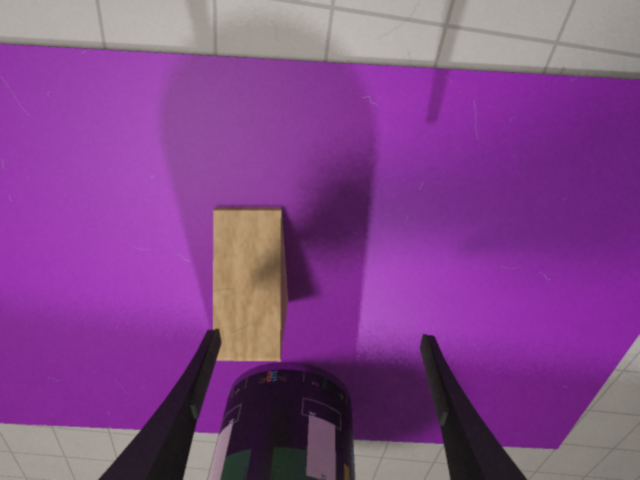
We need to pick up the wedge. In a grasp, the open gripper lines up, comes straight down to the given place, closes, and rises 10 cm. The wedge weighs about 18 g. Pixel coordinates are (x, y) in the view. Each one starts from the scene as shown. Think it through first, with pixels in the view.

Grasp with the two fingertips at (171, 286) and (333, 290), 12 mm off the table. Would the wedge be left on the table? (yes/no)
Way in: clear.
The fingers overlap it by 15 mm from their tips.
Width at the pads: 27 mm
Once gripped, the pads press on it head-on.
Weight: about 18 g
Center of mass: (251, 288), 0 mm horizontally from the middle of where it's gripped
The pads can hold that.
Answer: no

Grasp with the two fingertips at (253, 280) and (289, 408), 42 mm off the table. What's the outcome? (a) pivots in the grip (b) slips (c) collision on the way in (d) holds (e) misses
Way in: clear.
Between the pads: nothing. They close 6 mm short of it.
Answer: e

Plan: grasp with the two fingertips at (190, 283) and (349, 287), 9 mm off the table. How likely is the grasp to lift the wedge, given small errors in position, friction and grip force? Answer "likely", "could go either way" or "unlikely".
Way in: clear.
The fingers overlap it by 18 mm from their tips.
Width at the pads: 27 mm
Once gripped, the pads press on it head-on.
Weight: about 18 g
Center of mass: (251, 288), 0 mm horizontally from the middle of where it's gripped
The pads can hold that.
Answer: likely

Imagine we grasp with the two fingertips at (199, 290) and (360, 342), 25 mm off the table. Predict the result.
Way in: clear.
The fingers overlap it by 4 mm from their tips.
They meet a corner or a slope.
That's too steep for friction to hold.
Answer: It slips out of the fingers as they lift.

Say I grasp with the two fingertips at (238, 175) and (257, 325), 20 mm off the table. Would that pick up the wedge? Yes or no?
Way in: a finger hits the wedge at (245, 356).
Answer: No
